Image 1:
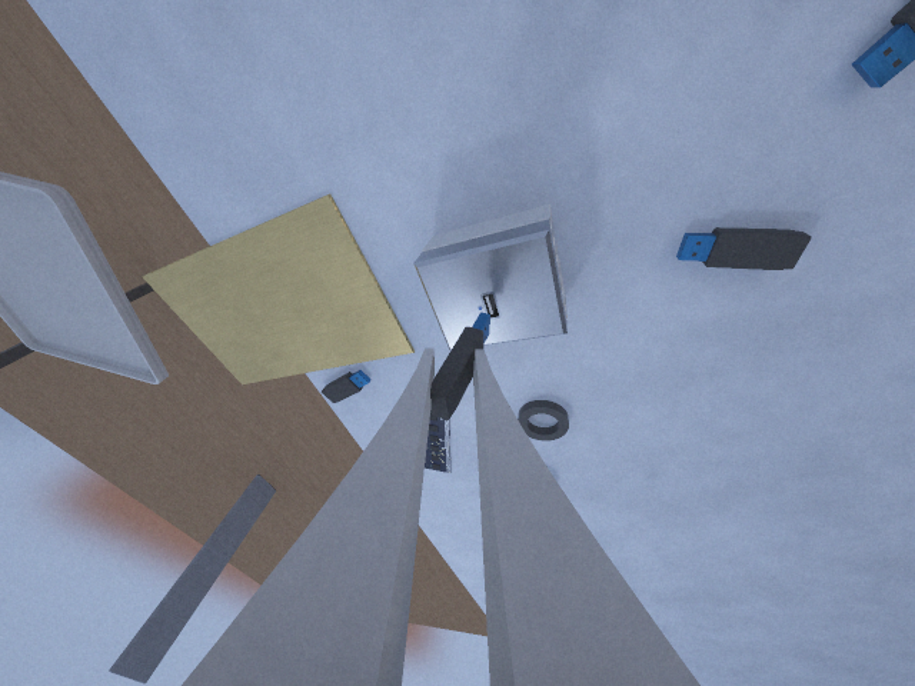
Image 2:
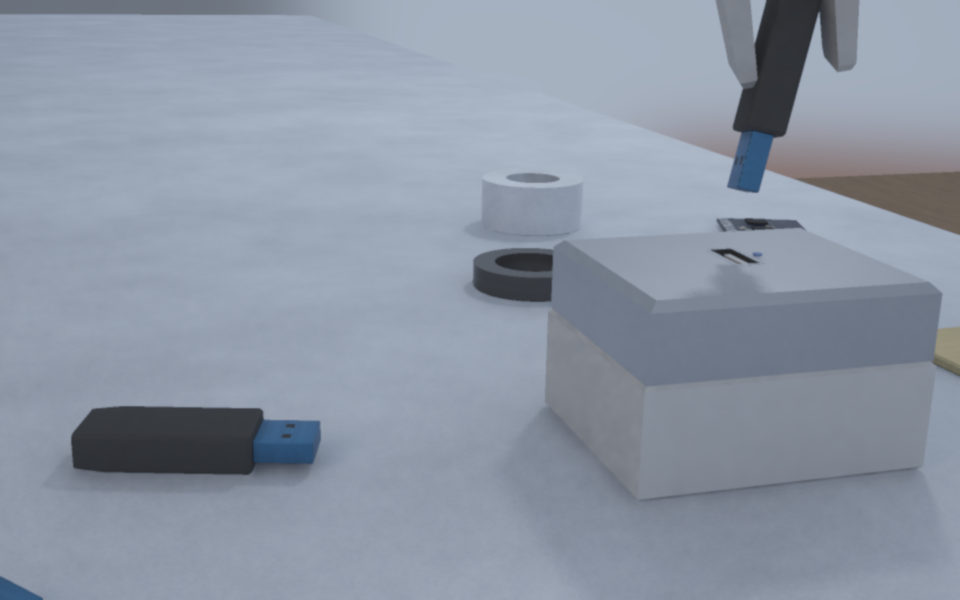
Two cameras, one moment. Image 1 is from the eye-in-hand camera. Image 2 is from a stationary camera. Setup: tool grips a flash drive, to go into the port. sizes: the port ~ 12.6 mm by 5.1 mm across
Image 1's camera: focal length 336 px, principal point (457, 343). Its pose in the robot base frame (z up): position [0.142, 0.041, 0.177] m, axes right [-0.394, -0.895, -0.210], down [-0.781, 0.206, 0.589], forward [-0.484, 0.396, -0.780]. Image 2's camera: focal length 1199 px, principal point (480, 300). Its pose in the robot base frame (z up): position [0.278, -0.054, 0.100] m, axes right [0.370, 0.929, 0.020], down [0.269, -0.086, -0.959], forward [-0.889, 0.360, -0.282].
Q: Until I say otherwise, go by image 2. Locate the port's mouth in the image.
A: (734, 256)

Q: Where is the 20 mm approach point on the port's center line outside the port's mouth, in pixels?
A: (742, 161)

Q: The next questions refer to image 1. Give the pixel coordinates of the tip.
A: (485, 322)

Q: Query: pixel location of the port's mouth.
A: (491, 306)

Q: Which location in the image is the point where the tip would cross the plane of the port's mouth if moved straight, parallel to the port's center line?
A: (489, 306)

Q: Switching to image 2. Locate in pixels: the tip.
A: (742, 190)

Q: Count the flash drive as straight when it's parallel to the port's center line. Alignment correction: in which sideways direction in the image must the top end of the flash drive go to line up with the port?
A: Left

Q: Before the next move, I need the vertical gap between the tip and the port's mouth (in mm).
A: 13.9 mm

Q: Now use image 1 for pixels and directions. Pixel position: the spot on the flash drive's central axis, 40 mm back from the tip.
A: (446, 392)

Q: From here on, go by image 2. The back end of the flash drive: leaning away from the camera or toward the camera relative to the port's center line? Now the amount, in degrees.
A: Away, 13 degrees

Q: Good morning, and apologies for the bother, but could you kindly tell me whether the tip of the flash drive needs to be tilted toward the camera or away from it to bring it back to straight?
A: Away

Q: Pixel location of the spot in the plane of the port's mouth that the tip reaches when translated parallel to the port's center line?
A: (736, 255)

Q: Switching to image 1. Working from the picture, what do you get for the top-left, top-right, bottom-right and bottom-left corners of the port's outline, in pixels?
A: (482, 295), (492, 293), (499, 316), (489, 318)

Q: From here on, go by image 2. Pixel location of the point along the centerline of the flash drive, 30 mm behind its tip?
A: (780, 46)

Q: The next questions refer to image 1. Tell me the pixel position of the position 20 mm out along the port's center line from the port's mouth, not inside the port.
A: (484, 329)

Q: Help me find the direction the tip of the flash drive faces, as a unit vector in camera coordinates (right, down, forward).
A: [0.41, -0.68, 0.60]

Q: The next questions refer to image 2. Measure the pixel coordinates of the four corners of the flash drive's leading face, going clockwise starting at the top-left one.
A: (726, 187), (737, 187), (758, 193), (746, 192)

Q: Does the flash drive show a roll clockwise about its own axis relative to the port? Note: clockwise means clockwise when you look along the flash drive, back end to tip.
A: Yes

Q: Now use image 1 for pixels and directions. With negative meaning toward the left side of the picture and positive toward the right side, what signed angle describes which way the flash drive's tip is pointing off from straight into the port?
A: +10°

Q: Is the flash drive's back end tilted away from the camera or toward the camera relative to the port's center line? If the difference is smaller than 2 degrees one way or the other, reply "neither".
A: Away

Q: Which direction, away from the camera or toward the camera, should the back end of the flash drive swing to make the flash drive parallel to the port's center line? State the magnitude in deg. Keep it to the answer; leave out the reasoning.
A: Toward, 13 degrees
